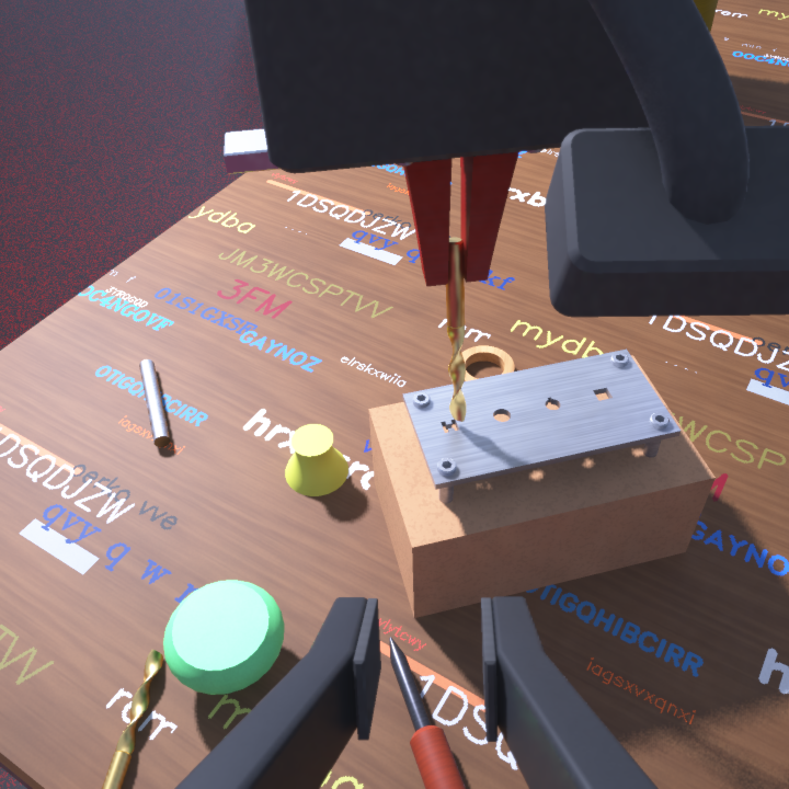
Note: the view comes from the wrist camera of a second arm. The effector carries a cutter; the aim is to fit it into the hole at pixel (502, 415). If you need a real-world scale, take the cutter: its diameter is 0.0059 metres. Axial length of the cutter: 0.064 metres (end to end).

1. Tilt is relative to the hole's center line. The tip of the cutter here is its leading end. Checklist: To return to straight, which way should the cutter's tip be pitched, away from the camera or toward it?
The tip should be pitched 16.0° away from the camera.
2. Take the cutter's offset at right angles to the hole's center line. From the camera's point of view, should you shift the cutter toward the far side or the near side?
The far side
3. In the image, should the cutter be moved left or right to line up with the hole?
Right
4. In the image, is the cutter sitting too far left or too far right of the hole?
Left
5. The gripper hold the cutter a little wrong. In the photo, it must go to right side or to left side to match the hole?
Right side
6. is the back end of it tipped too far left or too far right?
left
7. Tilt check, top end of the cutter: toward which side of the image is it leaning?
Left
